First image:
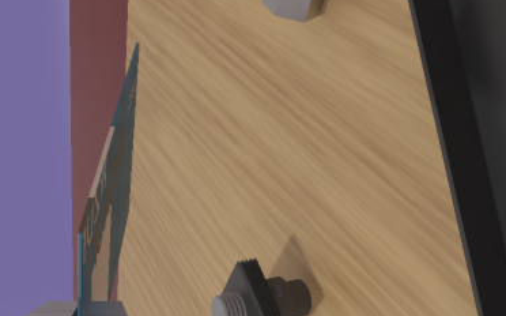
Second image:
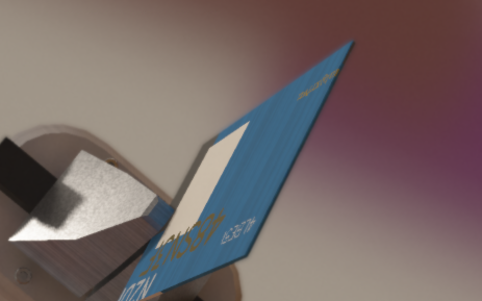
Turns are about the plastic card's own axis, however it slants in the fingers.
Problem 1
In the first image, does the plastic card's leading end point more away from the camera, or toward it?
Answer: Away
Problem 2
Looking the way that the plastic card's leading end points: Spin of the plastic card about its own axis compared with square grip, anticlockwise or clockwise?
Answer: Clockwise
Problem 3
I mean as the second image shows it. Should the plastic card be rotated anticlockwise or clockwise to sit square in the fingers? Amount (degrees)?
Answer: Clockwise, 8°
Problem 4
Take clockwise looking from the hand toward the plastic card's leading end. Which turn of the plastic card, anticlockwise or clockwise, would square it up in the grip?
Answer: Anticlockwise
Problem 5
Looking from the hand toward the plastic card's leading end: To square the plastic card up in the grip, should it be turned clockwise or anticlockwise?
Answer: Anticlockwise
